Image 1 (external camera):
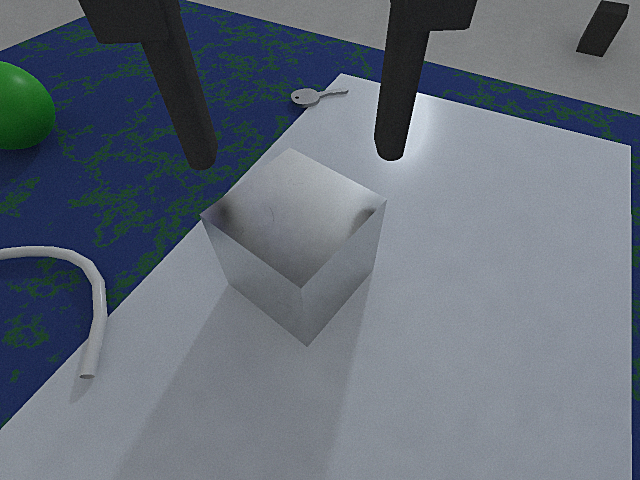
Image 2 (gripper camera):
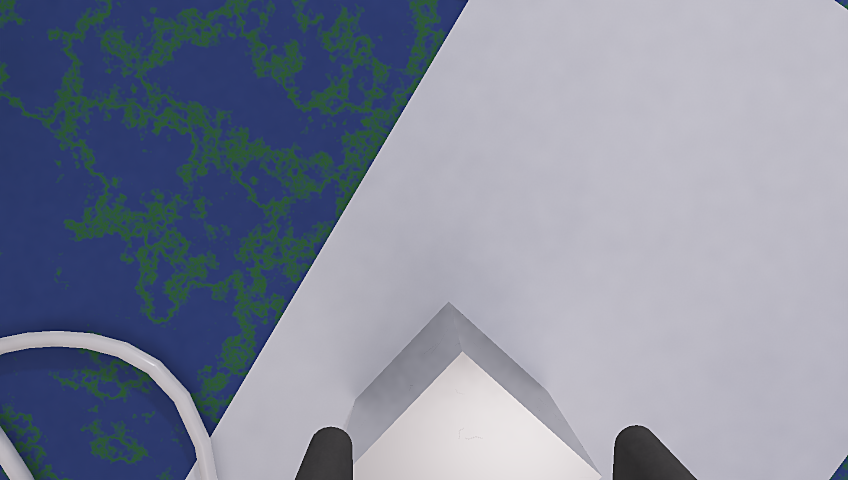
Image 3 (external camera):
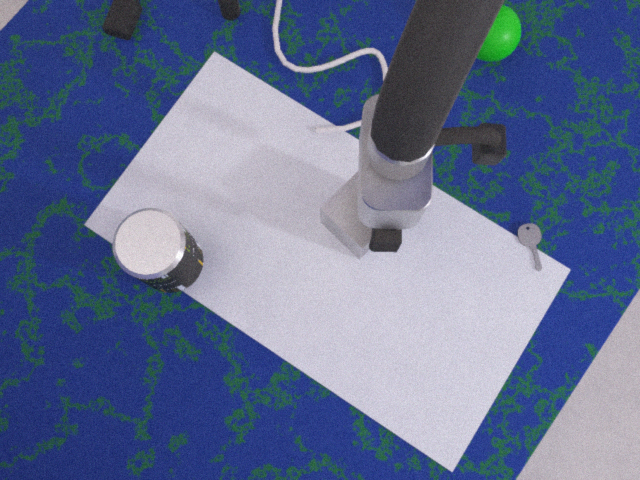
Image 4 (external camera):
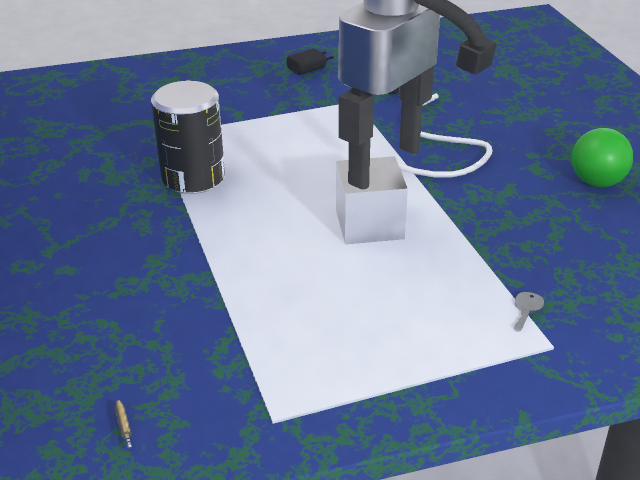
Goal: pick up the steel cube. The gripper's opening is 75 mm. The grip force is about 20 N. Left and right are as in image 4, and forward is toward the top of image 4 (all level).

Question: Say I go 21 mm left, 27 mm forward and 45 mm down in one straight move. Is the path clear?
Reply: No
